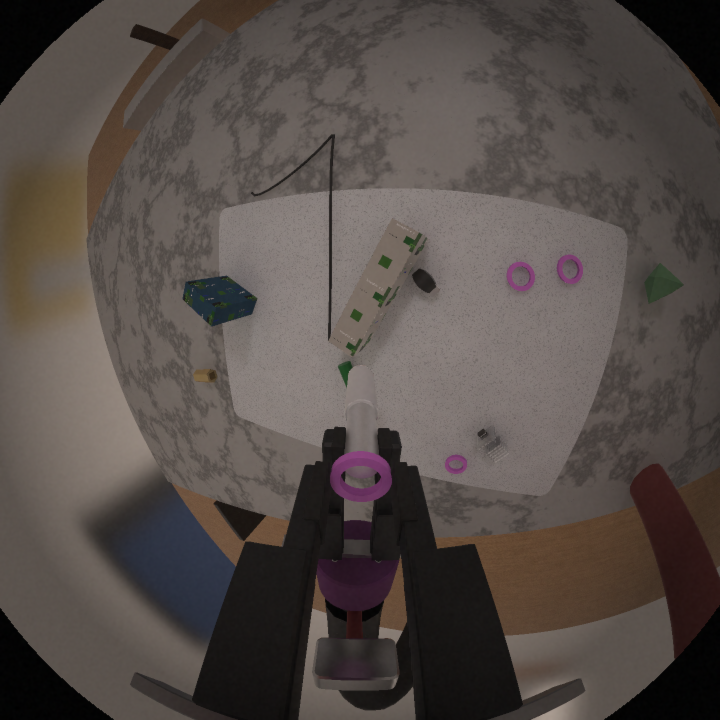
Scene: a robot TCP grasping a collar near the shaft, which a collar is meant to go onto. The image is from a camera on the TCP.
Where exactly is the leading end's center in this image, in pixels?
(361, 474)
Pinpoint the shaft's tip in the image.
(361, 465)
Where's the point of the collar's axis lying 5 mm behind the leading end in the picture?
(360, 480)
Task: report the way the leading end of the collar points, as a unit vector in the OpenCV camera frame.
[0.03, -0.29, 0.96]
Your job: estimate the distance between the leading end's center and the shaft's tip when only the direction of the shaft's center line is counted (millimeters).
3.4
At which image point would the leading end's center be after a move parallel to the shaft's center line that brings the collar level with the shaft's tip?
(361, 469)
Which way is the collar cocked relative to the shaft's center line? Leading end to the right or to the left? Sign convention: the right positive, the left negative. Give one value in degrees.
1.8
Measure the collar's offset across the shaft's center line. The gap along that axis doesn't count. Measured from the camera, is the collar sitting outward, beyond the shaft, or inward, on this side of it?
Outward
